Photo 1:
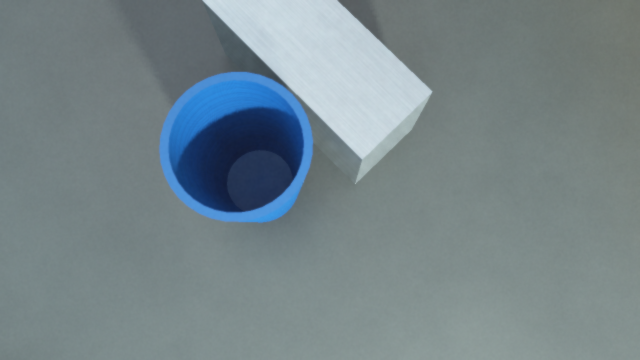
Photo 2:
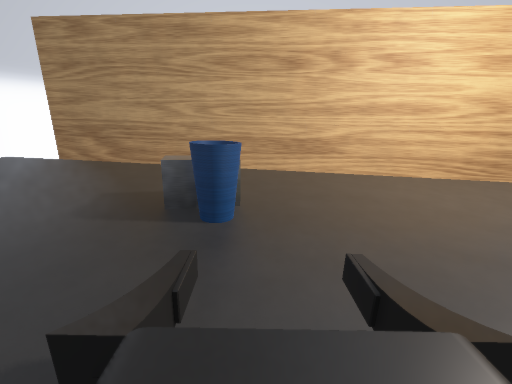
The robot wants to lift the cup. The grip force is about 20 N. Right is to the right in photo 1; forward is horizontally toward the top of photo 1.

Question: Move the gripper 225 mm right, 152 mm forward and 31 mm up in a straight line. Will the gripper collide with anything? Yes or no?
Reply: Yes
